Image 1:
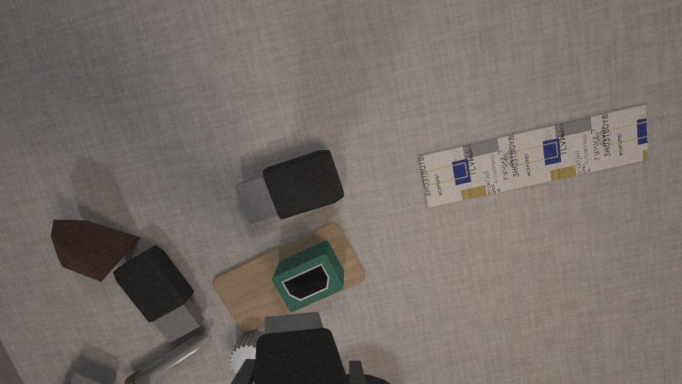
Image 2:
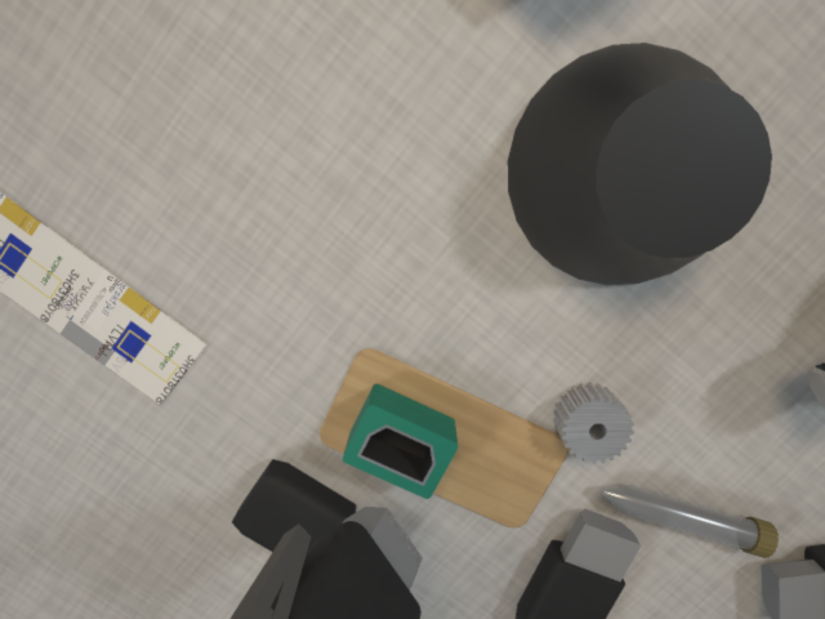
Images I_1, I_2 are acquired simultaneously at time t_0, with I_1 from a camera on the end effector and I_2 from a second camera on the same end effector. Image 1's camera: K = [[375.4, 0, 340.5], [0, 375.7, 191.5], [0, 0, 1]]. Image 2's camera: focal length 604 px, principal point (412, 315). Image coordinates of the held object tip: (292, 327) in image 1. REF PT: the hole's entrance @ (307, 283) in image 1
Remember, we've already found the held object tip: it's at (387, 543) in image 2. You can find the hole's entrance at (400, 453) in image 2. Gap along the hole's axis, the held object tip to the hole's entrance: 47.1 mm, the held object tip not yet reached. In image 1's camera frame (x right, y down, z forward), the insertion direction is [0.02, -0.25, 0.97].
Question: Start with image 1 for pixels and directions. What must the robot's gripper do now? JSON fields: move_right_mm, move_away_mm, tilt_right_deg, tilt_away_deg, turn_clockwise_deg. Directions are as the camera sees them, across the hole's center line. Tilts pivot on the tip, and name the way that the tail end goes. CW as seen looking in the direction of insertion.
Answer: {"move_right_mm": 2.5, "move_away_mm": 3.0, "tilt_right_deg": -10, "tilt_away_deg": 9, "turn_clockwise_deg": -27}
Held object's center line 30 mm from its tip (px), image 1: (297, 366)
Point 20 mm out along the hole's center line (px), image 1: (303, 302)
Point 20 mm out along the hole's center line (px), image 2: (397, 482)
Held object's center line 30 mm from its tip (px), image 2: (351, 608)
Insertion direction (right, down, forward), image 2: [0.02, -0.25, 0.97]
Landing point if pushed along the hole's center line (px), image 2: (395, 462)
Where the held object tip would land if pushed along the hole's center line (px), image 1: (304, 278)

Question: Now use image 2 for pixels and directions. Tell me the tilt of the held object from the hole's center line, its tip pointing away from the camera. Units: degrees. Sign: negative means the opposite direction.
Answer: 5
